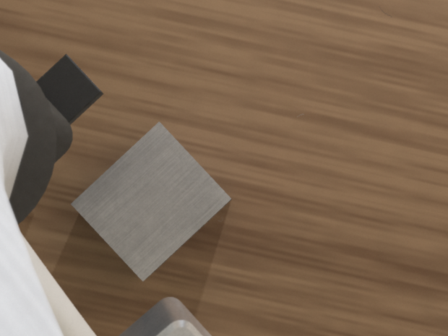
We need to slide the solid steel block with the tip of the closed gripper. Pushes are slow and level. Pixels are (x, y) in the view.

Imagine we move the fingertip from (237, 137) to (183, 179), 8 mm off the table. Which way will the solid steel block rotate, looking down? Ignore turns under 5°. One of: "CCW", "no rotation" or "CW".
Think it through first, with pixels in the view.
In the view, it goes mostly left.
The center of mass is at (154, 201).
The push's line passes through the center of mass.
Pushing left, through the center of mass, slides it with almost no turn.
Answer: no rotation
